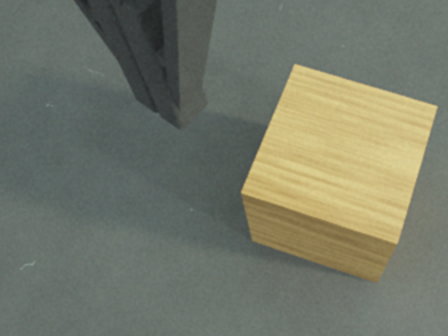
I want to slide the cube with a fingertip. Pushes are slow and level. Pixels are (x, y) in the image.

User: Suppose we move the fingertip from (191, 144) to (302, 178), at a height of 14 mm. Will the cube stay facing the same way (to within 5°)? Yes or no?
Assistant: Yes
